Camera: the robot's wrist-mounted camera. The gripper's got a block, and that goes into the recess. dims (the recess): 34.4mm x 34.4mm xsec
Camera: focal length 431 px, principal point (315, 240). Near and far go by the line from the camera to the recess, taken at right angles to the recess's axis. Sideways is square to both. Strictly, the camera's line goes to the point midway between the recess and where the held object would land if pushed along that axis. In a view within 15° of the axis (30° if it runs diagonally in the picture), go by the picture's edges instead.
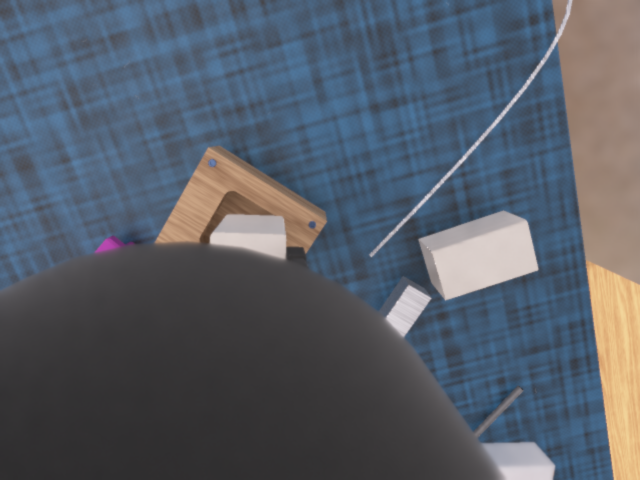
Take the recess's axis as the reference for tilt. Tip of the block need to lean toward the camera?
Yes
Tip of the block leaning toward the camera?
No
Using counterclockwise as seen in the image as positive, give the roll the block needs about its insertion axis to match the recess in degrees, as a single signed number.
-30
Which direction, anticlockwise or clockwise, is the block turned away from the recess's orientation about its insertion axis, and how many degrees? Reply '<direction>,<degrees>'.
anticlockwise,30
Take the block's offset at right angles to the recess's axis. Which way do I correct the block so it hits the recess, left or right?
left
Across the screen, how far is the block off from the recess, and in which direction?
8 mm to the right
